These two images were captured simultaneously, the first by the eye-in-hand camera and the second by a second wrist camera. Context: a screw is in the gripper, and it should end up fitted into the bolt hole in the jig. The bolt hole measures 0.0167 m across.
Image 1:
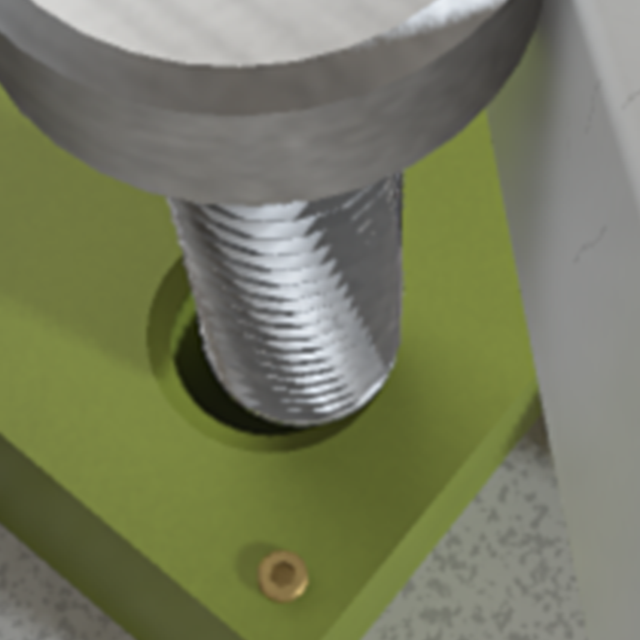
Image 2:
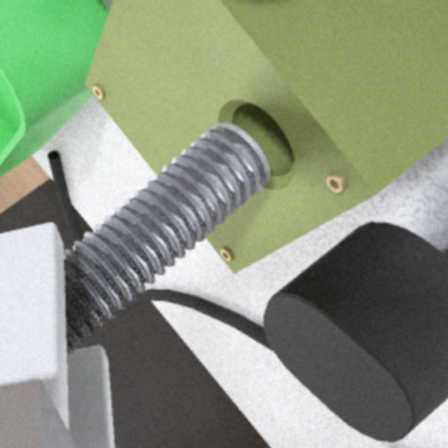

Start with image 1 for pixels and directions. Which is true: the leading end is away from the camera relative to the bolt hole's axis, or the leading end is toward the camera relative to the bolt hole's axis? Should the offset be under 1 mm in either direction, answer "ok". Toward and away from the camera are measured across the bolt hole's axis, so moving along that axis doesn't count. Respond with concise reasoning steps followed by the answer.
Image 1: leading end at (304, 335), bolt hole at (270, 333)
Image 2: leading end at (241, 153), bolt hole at (254, 146)
Let g be the gap along the axis, d the offset away from image 1's camera, and s the offset to the right in image 1
s ≈ 2.7 mm
In image 1 it looks 0.2 mm out along the axis: 0.34 g + 0.94 d - 0.02 s = 0.2
In image 2 it looks 2.7 mm out along the axis: 0.85 g + 0.32 d - 0.42 s = 2.7
Solving: g = 5.1 mm, d = -1.6 mm
Answer: toward
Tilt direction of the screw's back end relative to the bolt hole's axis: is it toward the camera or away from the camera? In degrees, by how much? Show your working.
If it were straight, the screw would be seen about 20° from end-on
It's seen about 20° from end-on
Its back end leans 20 - 20 = 0°
Answer: 0°
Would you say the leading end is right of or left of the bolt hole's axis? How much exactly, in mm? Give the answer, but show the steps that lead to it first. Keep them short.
Leading end at (304, 335), bolt hole at (270, 333)
Gap along the axis ≈ 5.2 mm
Pushed straight in, it lands at (300, 356)
Its miss has a component of 32.7 px right
Scale that way ≈ 11.97 px/mm
Offset = 32.7 / 11.97 = 2.7 mm
Answer: 2.7 mm right
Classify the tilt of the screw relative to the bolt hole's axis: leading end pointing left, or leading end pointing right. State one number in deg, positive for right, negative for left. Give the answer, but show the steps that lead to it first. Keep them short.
Leading end at (304, 335)
50 mm back along its center line: (268, 28)
If it were straight, that would be at (353, 31)
The difference has a component of 83.9 px left
At about 17.77 px/mm, that's 83.9 / 17.77 = 4.7 mm
Its back end leans asin(4.7 / 50) = 5° that way, so its leading end points right
Answer: 5
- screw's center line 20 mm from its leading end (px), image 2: (165, 218)
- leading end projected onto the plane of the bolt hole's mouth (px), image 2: (261, 139)
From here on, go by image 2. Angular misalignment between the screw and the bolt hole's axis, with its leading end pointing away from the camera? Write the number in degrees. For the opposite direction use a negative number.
-4
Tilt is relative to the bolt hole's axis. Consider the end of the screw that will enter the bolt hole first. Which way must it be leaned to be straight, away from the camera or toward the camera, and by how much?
Away from the camera, 4°
